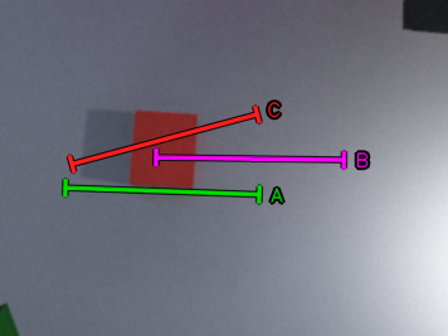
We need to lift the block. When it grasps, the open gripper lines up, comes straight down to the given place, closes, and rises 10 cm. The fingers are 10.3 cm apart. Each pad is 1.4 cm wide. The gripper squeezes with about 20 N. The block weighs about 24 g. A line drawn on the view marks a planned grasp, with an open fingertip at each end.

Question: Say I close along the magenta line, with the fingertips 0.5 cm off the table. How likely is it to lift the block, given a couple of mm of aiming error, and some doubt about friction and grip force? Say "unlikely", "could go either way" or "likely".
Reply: unlikely
